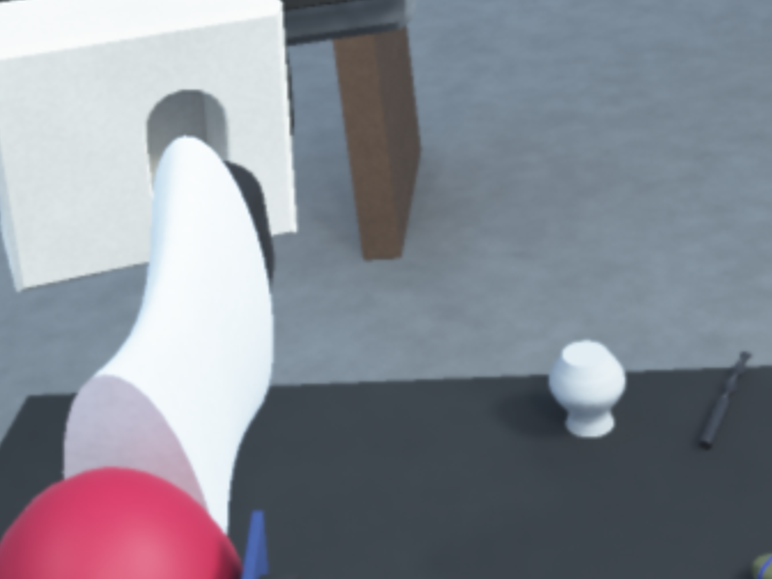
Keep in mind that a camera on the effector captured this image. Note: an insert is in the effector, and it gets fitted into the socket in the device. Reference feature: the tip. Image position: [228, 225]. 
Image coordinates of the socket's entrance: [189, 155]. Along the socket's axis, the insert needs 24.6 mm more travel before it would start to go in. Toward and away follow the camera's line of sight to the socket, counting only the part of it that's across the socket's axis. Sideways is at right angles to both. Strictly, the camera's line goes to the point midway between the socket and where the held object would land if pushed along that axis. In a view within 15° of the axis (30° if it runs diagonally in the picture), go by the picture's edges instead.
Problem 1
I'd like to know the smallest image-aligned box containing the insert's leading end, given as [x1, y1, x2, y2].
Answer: [182, 160, 273, 286]
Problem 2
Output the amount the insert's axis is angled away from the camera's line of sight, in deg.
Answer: 31
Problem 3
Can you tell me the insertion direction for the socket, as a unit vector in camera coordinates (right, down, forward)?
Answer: [-0.36, -0.40, 0.85]
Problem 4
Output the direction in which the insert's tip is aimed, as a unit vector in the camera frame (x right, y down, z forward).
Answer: [0.02, -0.43, 0.90]
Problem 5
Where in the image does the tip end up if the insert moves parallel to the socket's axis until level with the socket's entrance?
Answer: [176, 132]
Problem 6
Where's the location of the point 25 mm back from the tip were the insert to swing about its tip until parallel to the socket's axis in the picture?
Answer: [297, 349]
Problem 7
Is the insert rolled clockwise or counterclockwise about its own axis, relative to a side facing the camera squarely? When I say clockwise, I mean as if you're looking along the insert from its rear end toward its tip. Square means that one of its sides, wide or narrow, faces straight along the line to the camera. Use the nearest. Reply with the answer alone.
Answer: Counterclockwise
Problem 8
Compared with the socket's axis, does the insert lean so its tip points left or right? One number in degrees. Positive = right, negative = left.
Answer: 20
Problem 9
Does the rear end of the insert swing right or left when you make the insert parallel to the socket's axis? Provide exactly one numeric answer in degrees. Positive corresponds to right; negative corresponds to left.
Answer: 20
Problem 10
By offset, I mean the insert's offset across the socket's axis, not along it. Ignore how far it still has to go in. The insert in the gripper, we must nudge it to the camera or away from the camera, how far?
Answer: Away from the camera, 4 mm.
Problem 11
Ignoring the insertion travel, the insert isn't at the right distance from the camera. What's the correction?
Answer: Move it farther from the camera.
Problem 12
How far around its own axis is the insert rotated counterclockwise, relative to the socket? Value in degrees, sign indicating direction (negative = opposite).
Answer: 5
